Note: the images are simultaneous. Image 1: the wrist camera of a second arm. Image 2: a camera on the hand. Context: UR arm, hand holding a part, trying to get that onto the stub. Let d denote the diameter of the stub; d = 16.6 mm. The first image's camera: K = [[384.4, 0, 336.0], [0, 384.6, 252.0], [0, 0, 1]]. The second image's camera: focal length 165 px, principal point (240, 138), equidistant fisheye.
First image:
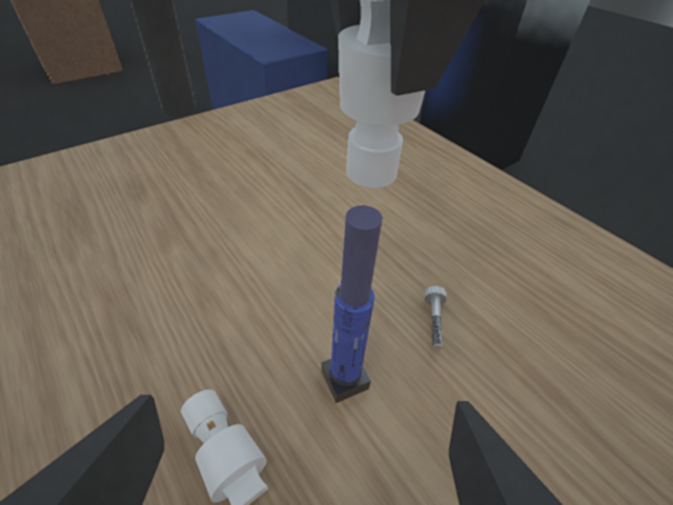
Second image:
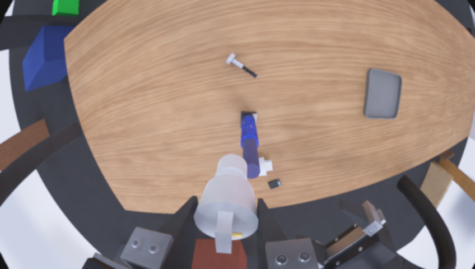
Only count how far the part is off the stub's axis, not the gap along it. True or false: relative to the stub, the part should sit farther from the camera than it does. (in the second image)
True
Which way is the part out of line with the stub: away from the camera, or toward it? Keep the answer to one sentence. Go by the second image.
It is out of line toward the camera.
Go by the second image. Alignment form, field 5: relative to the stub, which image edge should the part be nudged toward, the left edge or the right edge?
Right edge
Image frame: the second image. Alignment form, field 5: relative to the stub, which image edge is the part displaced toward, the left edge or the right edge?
Left edge
